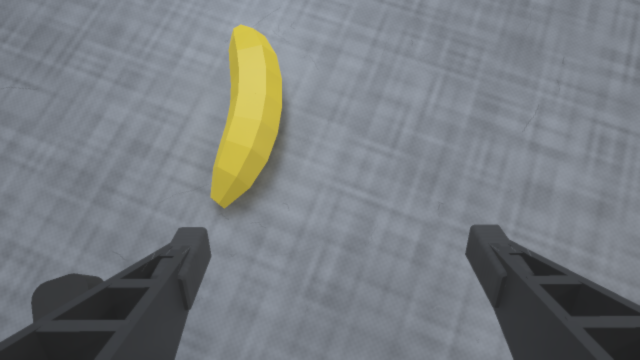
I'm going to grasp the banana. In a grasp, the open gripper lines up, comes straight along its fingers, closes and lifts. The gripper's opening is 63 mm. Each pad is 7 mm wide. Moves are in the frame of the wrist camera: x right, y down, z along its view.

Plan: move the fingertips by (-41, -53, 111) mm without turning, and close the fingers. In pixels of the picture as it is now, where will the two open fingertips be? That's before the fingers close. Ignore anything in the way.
(191, 108) and (311, 107)

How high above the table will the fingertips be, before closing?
11 mm

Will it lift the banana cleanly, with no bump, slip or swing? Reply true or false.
true

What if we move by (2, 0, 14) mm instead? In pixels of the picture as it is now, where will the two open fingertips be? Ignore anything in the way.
(229, 234) and (454, 232)

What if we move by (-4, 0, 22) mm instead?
(218, 230) and (426, 228)

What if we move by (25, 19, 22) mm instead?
(314, 292) and (525, 291)

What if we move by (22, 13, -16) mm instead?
(293, 317) and (601, 315)
